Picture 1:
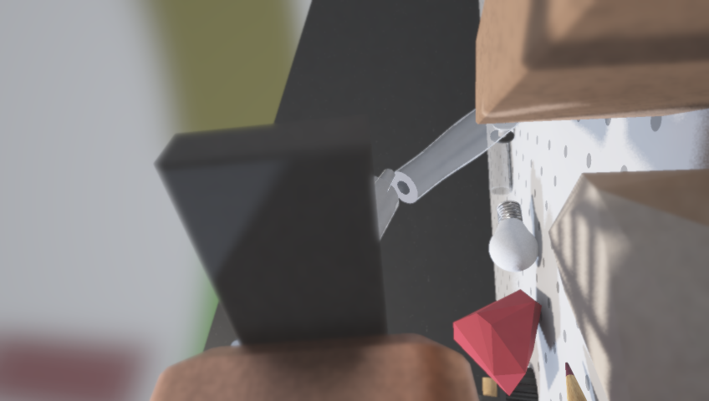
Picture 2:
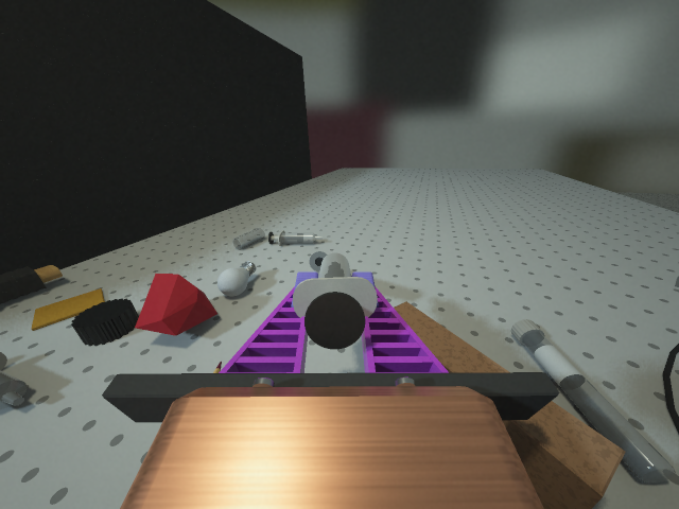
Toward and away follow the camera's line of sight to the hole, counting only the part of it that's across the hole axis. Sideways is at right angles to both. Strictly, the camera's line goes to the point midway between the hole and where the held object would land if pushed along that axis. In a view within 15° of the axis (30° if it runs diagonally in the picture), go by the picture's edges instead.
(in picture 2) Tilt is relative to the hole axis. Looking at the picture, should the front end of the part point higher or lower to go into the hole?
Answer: lower
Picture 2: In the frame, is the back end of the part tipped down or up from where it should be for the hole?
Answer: down
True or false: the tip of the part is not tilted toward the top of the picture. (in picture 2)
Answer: False
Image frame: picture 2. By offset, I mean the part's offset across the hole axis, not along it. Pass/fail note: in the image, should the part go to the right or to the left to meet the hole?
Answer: To the left
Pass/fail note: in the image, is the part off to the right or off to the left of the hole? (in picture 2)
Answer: Off to the right
